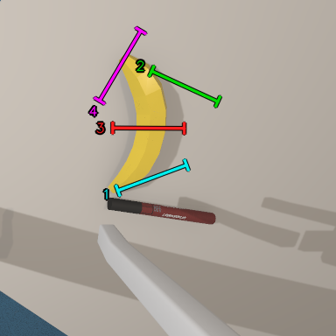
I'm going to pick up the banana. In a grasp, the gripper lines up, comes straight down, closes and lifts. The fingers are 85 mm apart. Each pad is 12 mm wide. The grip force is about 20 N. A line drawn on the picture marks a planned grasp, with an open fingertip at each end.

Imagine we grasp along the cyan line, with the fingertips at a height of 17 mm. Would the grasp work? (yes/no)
no
